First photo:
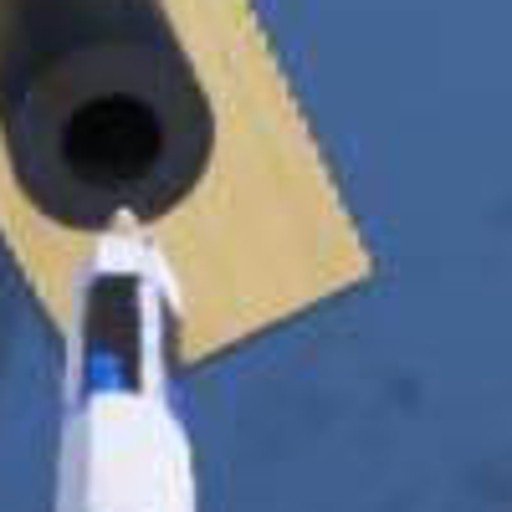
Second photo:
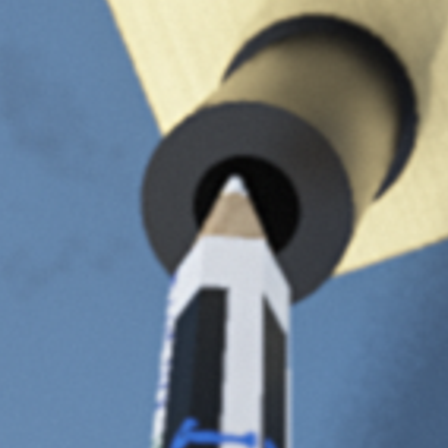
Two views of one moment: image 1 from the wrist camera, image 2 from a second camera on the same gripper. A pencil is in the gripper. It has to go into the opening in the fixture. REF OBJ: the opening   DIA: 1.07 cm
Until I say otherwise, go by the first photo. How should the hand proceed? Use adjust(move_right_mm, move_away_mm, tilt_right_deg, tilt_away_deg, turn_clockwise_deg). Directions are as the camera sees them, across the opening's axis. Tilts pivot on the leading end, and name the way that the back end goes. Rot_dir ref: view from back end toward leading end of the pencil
adjust(1.4, -4.0, 6, 14, 0)
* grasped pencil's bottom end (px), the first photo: (124, 213)
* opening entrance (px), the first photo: (112, 141)
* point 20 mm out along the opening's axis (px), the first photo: (150, 241)
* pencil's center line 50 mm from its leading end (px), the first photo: (124, 421)
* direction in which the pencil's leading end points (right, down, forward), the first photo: [0.00, -0.43, 0.90]
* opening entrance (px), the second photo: (246, 208)
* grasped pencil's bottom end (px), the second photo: (235, 182)
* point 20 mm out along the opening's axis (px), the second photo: (203, 264)
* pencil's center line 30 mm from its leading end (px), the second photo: (226, 347)
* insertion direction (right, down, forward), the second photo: [0.16, -0.33, 0.93]
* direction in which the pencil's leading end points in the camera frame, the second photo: [-0.01, -0.52, 0.86]
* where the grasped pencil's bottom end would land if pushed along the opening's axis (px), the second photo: (249, 165)
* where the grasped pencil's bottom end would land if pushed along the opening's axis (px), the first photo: (112, 179)
